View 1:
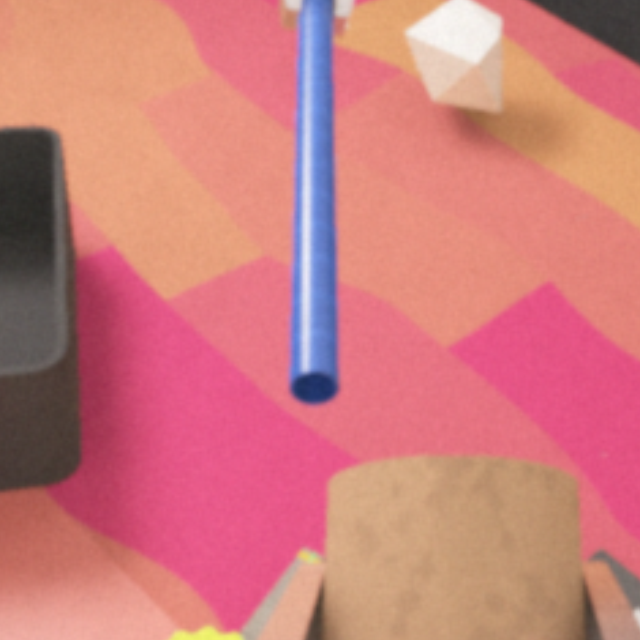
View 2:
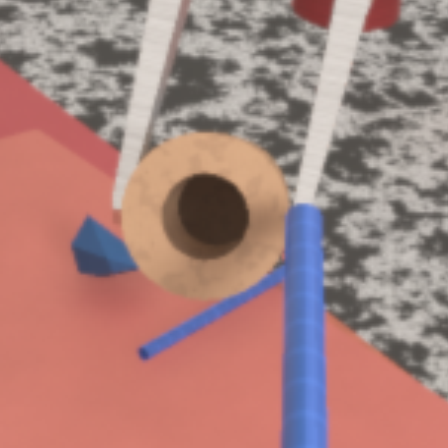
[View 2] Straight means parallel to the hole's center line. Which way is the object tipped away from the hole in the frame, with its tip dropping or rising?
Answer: rising
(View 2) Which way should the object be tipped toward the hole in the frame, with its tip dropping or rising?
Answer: dropping
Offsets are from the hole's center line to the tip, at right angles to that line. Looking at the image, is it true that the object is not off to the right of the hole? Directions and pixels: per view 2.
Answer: No
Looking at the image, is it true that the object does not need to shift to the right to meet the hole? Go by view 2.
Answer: Yes
